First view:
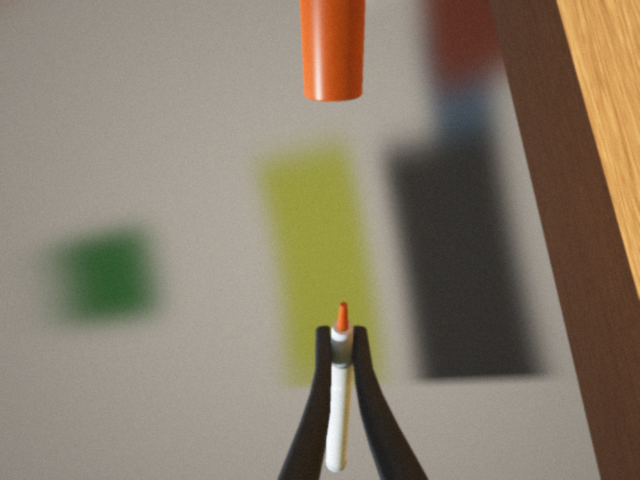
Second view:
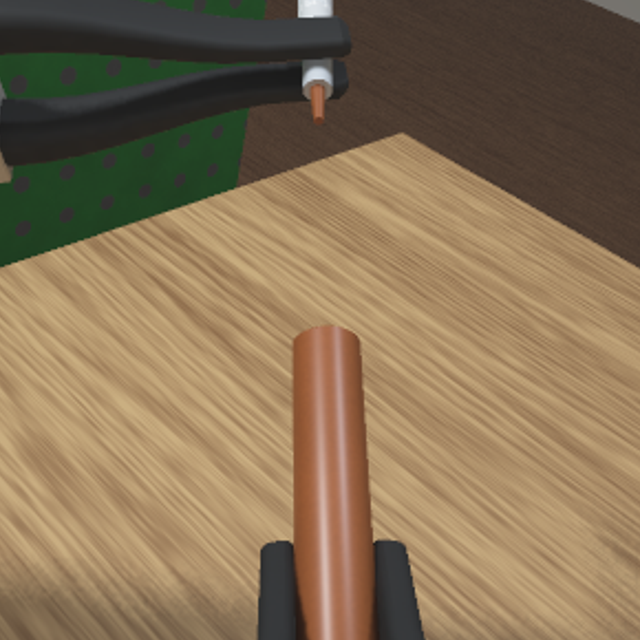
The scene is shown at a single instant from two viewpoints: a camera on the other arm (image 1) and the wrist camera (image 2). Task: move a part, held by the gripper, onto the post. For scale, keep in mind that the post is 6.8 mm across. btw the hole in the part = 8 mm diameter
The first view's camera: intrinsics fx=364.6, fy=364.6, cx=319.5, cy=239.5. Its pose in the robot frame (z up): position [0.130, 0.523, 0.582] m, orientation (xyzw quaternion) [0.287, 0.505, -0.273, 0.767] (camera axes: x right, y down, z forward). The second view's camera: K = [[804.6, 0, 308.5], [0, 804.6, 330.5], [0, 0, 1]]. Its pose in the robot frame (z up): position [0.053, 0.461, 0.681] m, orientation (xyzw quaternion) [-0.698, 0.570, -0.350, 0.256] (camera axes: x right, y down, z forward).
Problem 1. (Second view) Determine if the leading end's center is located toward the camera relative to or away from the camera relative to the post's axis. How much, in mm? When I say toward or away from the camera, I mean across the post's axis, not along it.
4 mm toward
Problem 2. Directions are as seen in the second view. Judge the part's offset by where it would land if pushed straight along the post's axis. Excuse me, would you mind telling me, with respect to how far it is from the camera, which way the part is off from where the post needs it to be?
Too near the camera
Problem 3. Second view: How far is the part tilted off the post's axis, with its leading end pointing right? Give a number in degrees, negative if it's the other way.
0
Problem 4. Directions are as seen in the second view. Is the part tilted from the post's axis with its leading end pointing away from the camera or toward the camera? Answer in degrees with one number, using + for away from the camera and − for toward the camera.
1
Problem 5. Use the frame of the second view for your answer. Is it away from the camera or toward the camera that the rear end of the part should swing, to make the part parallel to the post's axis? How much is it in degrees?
1 degree away
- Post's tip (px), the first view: [343, 304]
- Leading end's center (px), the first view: [333, 95]
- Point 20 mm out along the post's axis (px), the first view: [346, 244]
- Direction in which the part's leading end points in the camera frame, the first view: [0.03, 0.84, 0.55]
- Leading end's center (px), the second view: [326, 343]
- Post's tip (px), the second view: [318, 120]
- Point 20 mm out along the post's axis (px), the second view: [321, 196]
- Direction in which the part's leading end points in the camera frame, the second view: [-0.02, -0.84, 0.54]
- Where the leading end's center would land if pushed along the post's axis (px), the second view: [318, 105]
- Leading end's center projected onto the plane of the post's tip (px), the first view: [329, 304]
